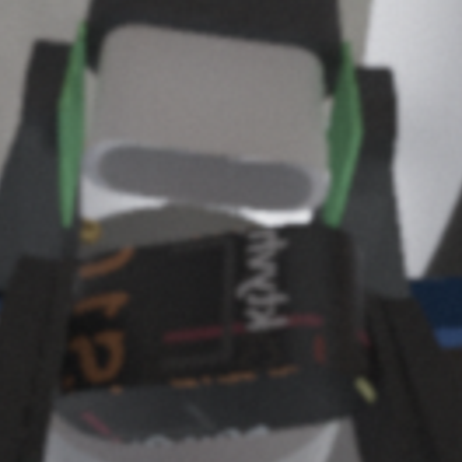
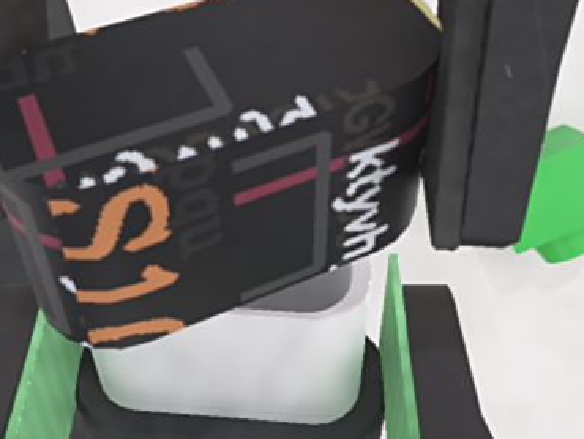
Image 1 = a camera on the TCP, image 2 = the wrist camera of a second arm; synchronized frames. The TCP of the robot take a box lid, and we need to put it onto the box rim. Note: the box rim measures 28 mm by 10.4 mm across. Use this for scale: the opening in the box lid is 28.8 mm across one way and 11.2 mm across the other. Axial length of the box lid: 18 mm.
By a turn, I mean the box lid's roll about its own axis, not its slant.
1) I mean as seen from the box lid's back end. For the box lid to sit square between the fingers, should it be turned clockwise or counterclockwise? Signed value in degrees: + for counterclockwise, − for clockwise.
-30
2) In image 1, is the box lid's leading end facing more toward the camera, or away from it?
away
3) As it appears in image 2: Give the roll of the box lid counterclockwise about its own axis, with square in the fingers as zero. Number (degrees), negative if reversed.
+30
